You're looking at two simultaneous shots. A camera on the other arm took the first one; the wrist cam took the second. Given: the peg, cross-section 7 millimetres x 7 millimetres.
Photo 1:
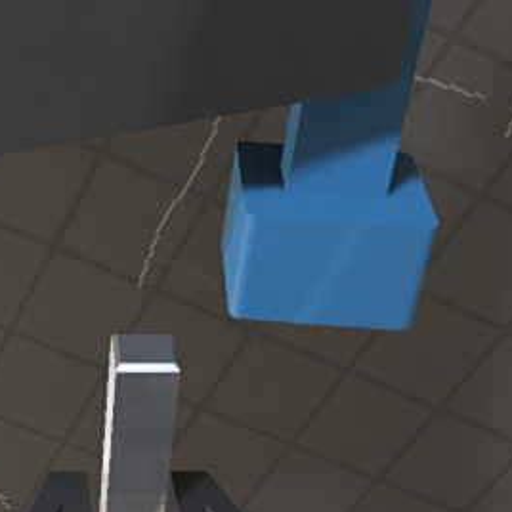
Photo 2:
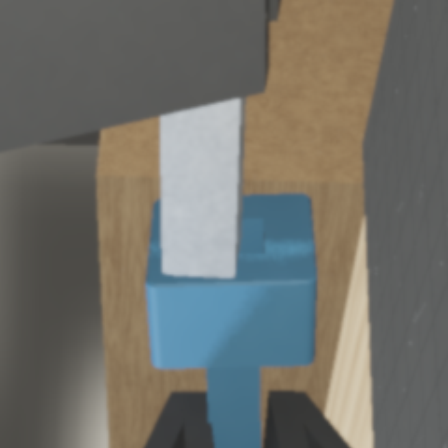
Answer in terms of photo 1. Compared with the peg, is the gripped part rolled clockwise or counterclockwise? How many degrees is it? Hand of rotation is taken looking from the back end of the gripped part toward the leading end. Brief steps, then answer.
Across its leading end, its midline runs from [224, 276] to [399, 289]
Matched to the peg, that would run from [225, 280] to [397, 285]
So it's rolled about 5° clockwise
=> 5° clockwise
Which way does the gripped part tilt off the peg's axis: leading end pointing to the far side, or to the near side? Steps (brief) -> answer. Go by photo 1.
If it were straight, the gripped part would be seen about 60° from end-on
It's seen about 63° from end-on
Its back end leans 63 - 60 = 3° to the far side, so its leading end points to the near side
=> near side
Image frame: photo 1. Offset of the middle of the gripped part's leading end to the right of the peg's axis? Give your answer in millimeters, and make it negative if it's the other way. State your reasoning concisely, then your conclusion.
Leading end at [311, 282], peg at [145, 349]
Gap along the axis ≈ 7.5 mm
Pushed straight on, it lands at [300, 342]
Its miss has a component of 153.1 px right
Scale that way ≈ 9.16 px/mm
Offset = 153.1 / 9.16 = 16.7 mm
=> 16.7
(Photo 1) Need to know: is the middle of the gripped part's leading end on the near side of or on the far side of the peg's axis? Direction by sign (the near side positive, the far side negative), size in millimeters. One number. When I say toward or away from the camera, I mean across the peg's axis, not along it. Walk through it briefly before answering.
Photo 1: leading end at [311, 282], peg at [145, 349]
Photo 2: leading end at [231, 236], peg at [202, 260]
Let g be the gap along the axis, d the offset away from photo 1's camera, and s the offset to the right in photo 1
s ≈ 16.7 mm
In photo 1 it looks 8.3 mm out along the axis: 0.83 g + 0.55 d - 0.04 s = 8.3
In photo 2 it looks 3.2 mm across the axis (right is positive): 1.0 d - 0.09 s = 3.2
Solving: g = 7.7 mm, d = 4.7 mm
=> -4.7
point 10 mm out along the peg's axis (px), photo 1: [152, 269]
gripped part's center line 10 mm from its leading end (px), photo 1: [329, 195]
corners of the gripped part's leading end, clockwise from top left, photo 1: [220, 237], [386, 249], [413, 333], [228, 320]
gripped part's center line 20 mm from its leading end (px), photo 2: [234, 375]
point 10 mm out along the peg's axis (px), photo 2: [201, 343]
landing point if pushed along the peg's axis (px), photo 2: [232, 176]
